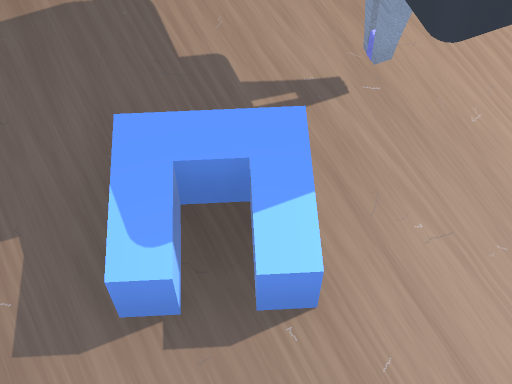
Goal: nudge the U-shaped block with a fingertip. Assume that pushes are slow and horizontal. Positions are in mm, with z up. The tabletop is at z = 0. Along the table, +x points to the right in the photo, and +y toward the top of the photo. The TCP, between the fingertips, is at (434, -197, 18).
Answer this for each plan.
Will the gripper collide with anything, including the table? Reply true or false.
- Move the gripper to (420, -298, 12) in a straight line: false
